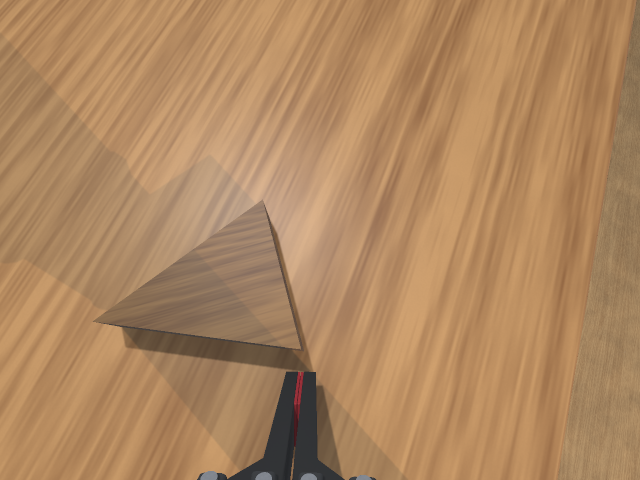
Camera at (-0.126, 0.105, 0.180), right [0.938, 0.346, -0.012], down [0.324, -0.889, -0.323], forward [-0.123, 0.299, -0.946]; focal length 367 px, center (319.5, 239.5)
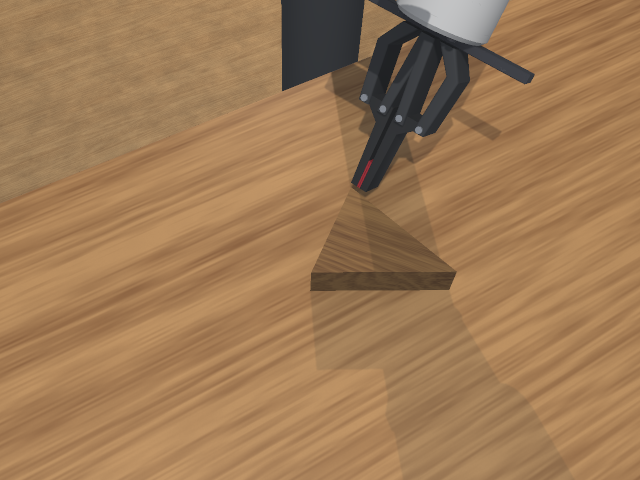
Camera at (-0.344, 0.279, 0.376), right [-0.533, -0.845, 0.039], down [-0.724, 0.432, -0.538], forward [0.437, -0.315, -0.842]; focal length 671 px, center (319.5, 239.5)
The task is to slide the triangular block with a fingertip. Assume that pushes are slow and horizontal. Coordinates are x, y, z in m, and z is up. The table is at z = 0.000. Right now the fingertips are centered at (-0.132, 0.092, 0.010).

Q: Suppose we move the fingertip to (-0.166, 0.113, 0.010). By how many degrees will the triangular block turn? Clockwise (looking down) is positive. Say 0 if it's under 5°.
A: -15

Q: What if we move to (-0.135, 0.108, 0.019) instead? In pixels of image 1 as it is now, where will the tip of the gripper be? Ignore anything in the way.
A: (306, 350)

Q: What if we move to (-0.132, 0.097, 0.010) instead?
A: (304, 380)
